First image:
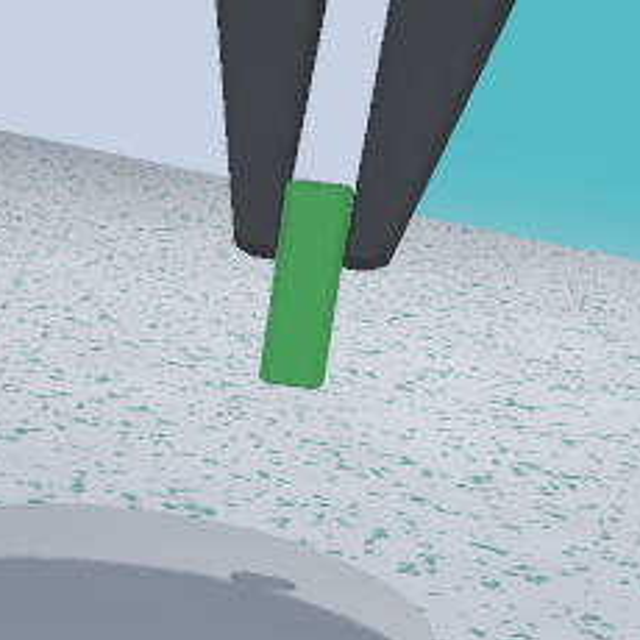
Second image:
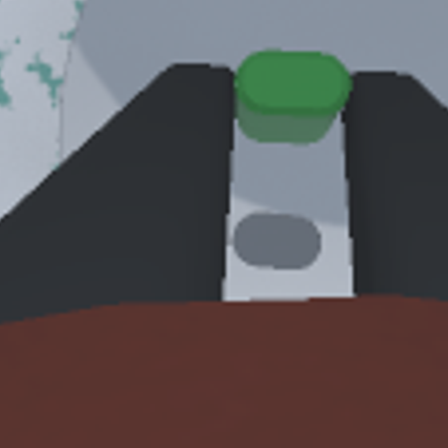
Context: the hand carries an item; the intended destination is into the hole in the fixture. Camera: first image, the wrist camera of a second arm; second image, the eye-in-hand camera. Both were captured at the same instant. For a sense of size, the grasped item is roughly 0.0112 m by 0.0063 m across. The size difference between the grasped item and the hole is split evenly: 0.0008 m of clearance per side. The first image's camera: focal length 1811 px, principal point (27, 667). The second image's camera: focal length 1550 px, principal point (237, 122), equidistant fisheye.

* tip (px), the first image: (290, 383)
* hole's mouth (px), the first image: (262, 581)
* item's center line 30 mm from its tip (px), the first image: (317, 205)
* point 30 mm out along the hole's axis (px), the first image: (289, 425)
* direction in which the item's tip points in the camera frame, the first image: [-0.10, 0.93, 0.36]
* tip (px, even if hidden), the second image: (284, 117)
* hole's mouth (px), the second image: (277, 241)
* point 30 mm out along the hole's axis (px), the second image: (278, 236)
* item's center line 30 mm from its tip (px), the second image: (291, 87)
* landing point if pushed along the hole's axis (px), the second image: (281, 145)
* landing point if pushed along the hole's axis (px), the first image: (253, 603)

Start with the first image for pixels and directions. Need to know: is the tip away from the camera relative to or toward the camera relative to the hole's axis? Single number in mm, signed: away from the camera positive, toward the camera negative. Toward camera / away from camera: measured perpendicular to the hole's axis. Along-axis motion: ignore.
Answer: -13.7

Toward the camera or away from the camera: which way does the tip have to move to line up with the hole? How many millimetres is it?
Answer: away, 13.7 mm

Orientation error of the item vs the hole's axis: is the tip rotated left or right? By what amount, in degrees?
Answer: right, 1°
